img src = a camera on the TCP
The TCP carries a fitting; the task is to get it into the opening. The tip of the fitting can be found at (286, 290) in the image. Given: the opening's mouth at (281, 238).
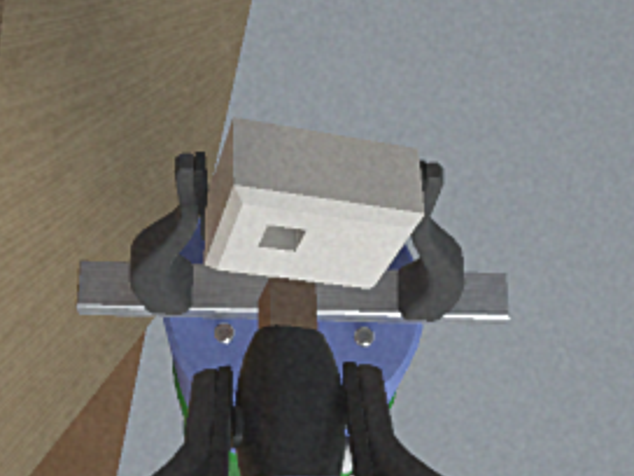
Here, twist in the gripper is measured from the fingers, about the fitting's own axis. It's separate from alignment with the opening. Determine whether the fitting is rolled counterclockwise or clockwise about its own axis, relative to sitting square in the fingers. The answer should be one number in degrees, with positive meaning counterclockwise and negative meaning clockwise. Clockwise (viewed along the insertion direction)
-16

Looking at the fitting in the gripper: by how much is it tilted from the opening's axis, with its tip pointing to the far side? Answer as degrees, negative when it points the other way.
0

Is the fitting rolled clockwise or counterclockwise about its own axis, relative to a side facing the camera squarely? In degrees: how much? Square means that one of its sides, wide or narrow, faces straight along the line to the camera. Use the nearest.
clockwise, 16 deg

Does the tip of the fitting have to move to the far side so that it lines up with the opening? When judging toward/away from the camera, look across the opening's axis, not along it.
yes

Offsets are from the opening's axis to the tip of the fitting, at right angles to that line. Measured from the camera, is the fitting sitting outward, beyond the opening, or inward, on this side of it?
Inward

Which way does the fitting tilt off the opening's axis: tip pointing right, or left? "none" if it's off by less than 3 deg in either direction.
none
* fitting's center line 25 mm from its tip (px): (290, 450)
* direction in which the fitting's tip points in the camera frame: [-0.03, -0.92, 0.39]

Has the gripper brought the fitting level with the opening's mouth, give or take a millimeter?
no
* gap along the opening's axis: 23 mm
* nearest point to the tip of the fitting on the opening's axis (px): (285, 355)
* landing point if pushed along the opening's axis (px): (282, 160)
